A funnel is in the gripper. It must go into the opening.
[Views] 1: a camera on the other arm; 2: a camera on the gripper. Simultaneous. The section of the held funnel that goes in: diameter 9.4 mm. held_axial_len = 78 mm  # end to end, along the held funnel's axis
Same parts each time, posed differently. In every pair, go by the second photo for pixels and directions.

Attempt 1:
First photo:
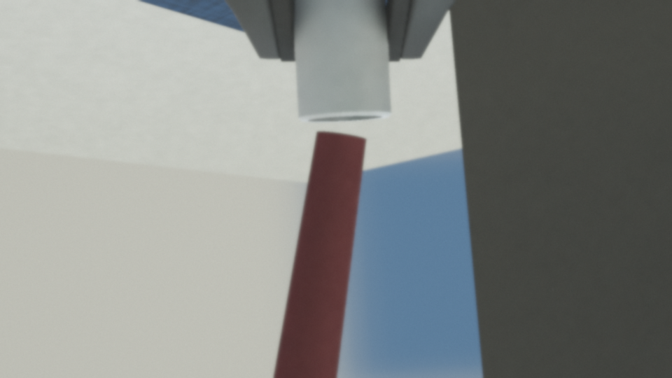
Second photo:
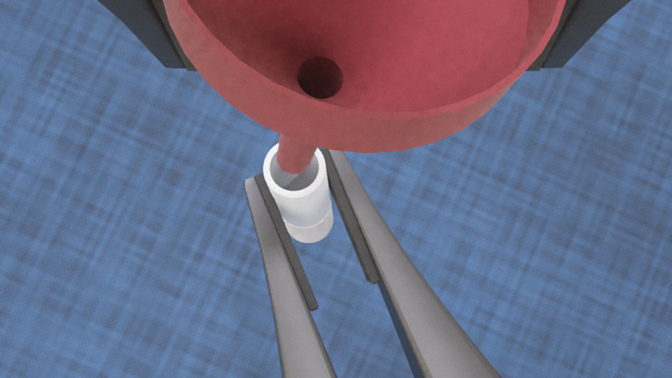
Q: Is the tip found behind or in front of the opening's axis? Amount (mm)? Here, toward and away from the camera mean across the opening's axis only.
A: 1.4 mm behind
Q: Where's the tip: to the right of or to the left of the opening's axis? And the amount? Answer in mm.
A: 0.4 mm right
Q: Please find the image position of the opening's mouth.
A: (294, 167)
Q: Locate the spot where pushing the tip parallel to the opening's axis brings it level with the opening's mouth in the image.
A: (294, 161)
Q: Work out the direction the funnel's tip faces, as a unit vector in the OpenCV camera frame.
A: [-0.18, 0.32, 0.93]

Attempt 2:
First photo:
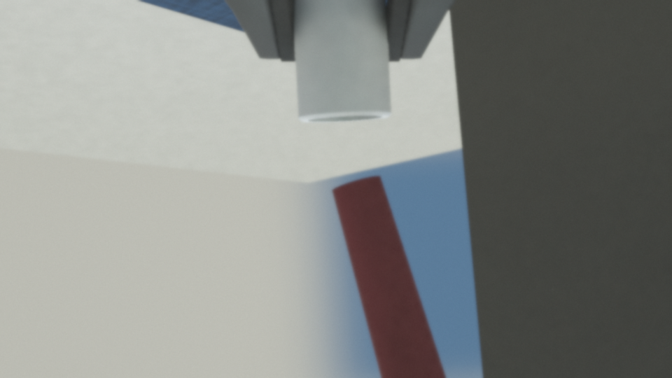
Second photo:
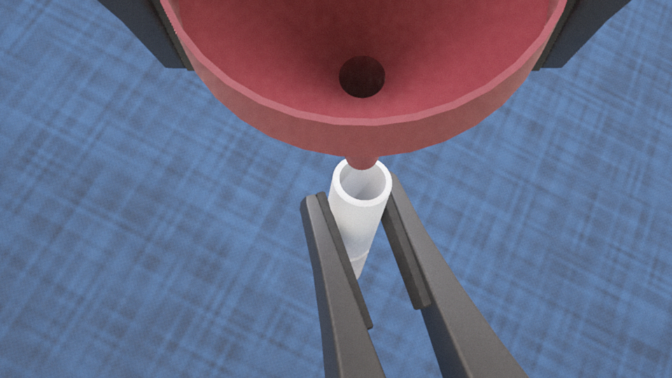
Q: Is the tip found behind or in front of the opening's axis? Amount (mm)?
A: 0.3 mm behind
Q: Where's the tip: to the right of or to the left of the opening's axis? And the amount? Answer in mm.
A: 1.8 mm left
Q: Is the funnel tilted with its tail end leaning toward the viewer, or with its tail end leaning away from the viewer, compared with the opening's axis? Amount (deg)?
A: 15° toward
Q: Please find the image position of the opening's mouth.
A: (362, 179)
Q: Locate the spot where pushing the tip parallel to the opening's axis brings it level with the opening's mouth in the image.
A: (355, 176)
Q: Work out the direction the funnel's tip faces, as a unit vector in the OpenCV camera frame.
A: [0.03, 0.30, 0.95]

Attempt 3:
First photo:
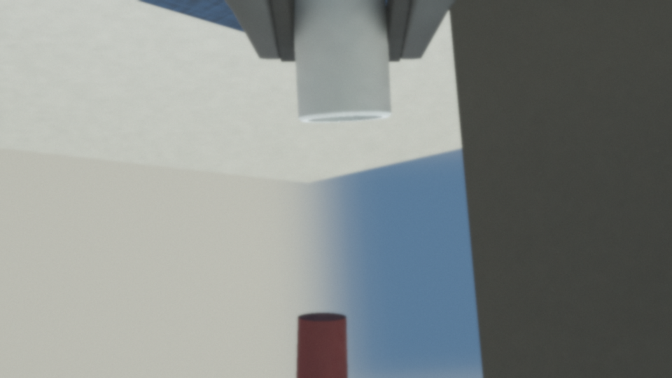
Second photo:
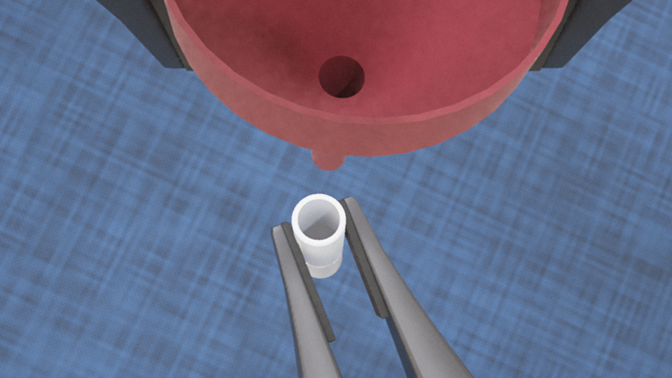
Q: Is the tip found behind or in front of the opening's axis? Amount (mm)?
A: 6.8 mm behind
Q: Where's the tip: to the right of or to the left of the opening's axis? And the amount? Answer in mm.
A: 2.6 mm right
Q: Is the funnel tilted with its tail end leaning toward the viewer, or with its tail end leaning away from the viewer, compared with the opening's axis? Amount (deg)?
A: 0°
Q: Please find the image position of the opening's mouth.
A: (318, 219)
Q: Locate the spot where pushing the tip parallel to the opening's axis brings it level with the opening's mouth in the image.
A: (328, 193)
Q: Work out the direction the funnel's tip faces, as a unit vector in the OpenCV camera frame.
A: [-0.07, 0.30, 0.95]

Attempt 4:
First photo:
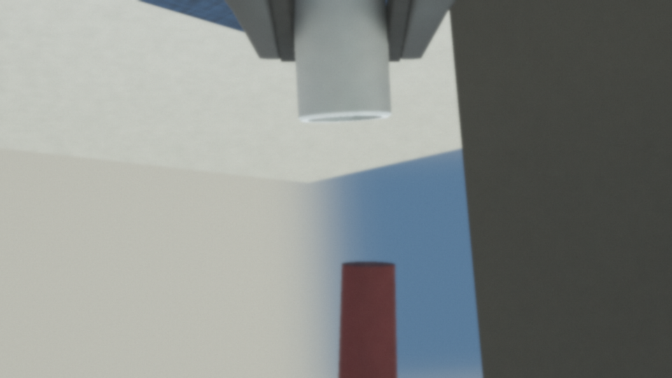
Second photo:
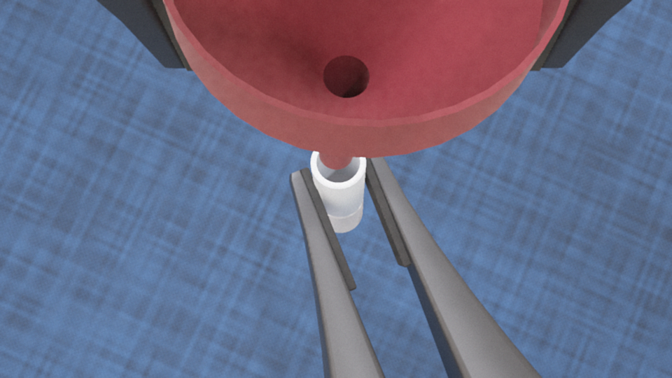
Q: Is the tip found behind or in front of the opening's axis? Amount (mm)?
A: 5.1 mm in front
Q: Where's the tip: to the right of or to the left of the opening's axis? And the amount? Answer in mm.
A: 0.4 mm left
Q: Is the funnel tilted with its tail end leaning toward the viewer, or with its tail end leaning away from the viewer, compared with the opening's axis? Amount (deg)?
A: 0°
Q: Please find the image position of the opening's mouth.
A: (338, 162)
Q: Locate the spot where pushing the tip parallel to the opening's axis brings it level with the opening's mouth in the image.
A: (337, 181)
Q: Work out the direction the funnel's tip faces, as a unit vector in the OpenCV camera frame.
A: [-0.05, 0.30, 0.95]
